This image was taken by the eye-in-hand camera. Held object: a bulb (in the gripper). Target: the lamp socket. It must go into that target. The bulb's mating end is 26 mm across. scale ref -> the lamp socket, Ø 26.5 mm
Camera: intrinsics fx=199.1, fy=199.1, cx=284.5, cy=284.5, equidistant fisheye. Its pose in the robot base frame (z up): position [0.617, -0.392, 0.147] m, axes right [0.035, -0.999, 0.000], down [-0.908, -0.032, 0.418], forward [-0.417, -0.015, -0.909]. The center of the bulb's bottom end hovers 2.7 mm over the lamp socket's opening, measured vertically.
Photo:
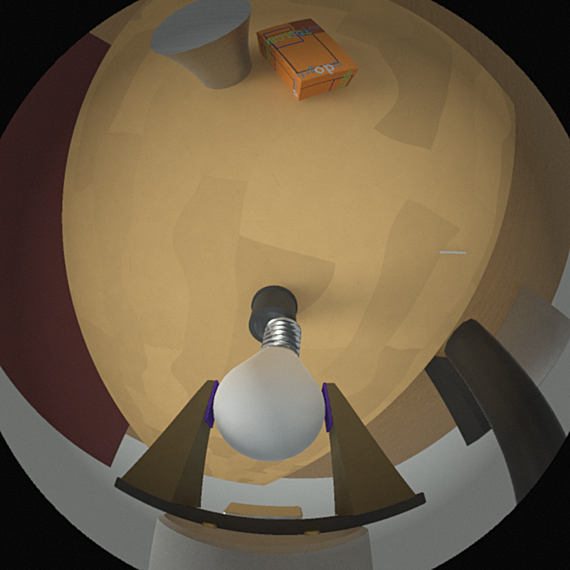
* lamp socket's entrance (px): (272, 327)
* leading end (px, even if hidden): (284, 329)
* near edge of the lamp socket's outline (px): (273, 312)
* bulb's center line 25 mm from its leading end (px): (278, 358)
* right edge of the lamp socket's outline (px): (290, 328)
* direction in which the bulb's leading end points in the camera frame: [0.13, -0.57, 0.82]
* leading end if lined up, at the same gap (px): (272, 329)
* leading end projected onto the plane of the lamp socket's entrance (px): (284, 327)
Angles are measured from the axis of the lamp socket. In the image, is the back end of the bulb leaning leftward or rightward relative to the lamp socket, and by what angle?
Leftward, 7°
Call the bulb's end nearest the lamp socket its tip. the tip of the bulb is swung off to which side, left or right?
right
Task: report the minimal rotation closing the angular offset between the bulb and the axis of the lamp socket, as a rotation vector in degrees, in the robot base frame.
[7, 10, 0]
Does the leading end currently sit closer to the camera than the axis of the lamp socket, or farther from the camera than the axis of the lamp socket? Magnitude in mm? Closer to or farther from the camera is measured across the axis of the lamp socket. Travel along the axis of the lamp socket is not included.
1 mm closer
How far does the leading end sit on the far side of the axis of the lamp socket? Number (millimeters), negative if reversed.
-1
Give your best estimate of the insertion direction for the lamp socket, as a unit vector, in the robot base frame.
[0.00, 0.00, -1.00]
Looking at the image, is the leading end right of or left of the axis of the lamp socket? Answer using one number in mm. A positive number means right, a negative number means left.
+8
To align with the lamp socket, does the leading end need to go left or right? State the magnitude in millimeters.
8 mm left
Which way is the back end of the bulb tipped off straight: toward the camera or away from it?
The back end is tipped away from the camera.
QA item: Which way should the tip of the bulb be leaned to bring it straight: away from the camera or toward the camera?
The tip should be leaned 10° away from the camera.
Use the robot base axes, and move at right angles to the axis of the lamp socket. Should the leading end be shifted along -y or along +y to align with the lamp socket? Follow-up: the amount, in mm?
8 mm +y
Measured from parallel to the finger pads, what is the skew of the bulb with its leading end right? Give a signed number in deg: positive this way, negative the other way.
+7
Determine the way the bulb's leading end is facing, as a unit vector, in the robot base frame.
[0.18, -0.12, -0.98]
